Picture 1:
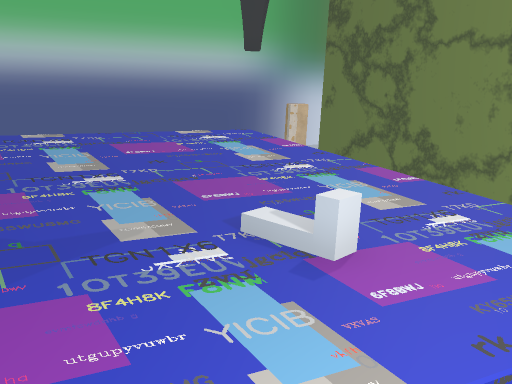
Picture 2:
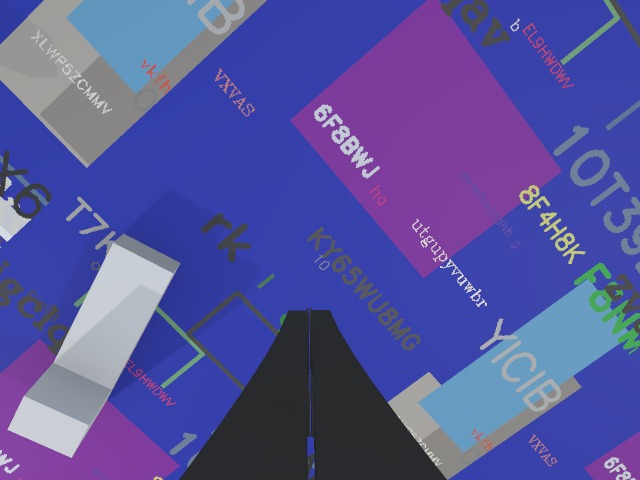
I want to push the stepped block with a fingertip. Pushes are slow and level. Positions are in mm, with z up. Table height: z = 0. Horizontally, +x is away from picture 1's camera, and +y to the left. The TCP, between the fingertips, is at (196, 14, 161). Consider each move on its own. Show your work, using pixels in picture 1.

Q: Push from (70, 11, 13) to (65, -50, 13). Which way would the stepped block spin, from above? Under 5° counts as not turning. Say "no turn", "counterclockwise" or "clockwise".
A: Center of mass: (308, 226)
Path: (246, 225) to (317, 230)
Looking along the push, its line passes 1 mm left of the center of mass.
The fingertip meets that side 53° from head-on, so it slides along it, and the force ends up left of the center of mass.
That turns it clockwise.
Answer: clockwise

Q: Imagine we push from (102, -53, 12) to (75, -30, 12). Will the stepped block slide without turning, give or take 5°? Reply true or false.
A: Center of mass: (308, 226)
Path: (315, 219) to (292, 226)
Looking along the push, its line passes 16 mm right of the center of mass.
Pushing on the right turns it counterclockwise.
Answer: false

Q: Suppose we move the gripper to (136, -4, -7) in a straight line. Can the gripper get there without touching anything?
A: Path of the gripper's tip: (252, 51) to (261, 225)
Height above the table: 161 mm to -7 mm
After 173 mm, a finger hits the table at (254, 217).
Answer: No.

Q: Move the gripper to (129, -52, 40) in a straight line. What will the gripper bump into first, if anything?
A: Path of the gripper's tip: (252, 51) to (314, 183)
Height above the table: 161 mm to 40 mm
Nothing is in the way.
Answer: Nothing

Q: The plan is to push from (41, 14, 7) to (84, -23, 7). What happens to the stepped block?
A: Center of mass: (308, 226)
Path: (242, 242) to (284, 228)
Looking along the push, its line passes 27 mm left of the center of mass.
Pushing on the left turns it clockwise.
Answer: It slides, and turns clockwise by about 30° (seen from above).

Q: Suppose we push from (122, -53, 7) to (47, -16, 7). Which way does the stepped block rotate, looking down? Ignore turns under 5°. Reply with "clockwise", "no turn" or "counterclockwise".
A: Center of mass: (308, 226)
Path: (313, 218) to (278, 241)
Looking along the push, its line passes 16 mm right of the center of mass.
Pushing on the right turns it counterclockwise.
Answer: counterclockwise
